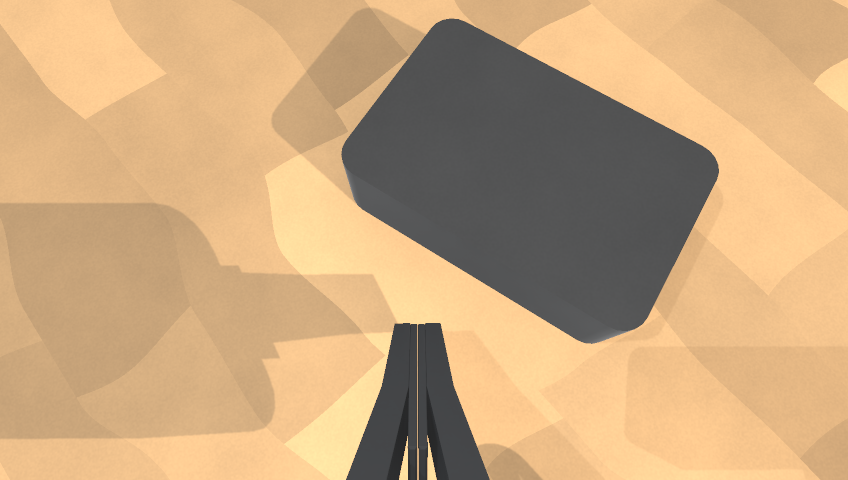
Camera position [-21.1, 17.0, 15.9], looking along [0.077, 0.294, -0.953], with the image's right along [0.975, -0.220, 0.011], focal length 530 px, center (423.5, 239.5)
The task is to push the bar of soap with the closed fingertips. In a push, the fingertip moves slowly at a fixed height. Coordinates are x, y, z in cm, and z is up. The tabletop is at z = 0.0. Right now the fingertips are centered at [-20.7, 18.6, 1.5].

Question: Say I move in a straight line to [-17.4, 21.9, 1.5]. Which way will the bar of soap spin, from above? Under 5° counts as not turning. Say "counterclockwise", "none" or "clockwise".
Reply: none

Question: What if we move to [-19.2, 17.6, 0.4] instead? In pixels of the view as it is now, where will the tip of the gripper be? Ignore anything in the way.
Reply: [475, 372]
